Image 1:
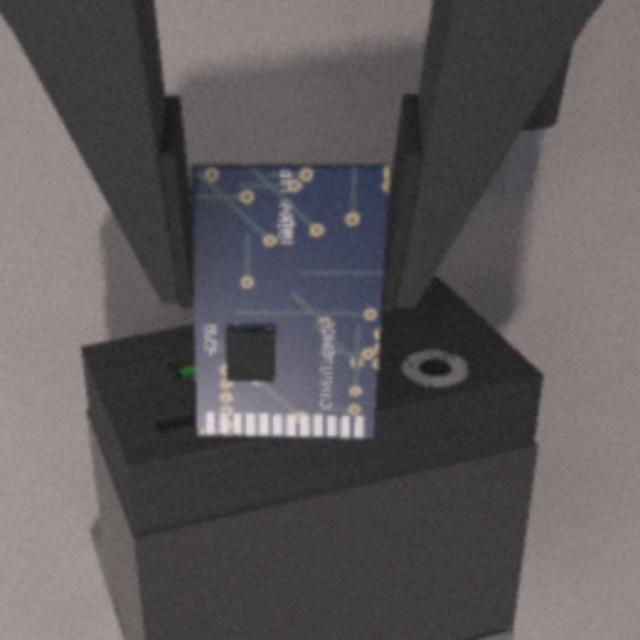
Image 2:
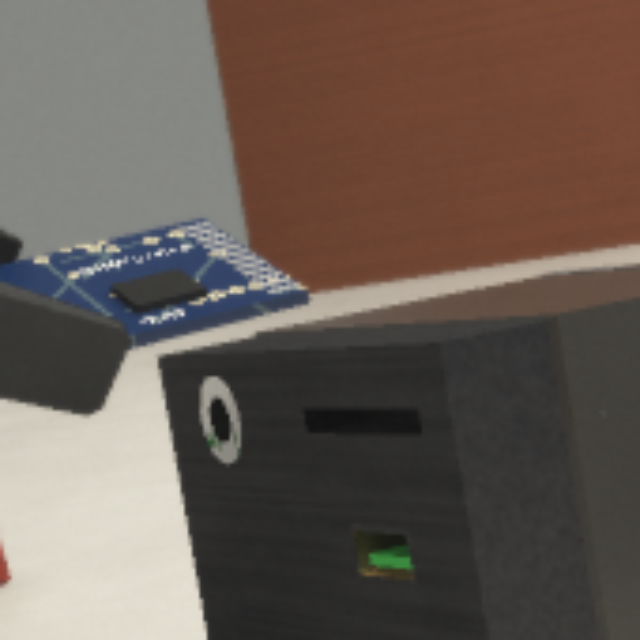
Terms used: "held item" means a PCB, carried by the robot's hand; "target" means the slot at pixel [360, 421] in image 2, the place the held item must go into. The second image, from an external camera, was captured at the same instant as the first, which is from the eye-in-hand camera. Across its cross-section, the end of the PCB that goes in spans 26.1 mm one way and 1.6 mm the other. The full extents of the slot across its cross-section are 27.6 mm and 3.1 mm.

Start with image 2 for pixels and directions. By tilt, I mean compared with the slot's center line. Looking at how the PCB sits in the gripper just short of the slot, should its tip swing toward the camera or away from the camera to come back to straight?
Its tip should swing 3° away from the camera.
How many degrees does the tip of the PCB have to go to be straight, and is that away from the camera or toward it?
3°, away from the camera
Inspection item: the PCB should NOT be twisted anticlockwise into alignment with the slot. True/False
False
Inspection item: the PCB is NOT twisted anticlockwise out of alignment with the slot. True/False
True
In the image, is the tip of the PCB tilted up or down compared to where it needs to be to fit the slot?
up
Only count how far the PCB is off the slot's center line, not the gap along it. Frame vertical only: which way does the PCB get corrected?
Toward the bottom
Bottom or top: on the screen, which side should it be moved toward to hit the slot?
bottom
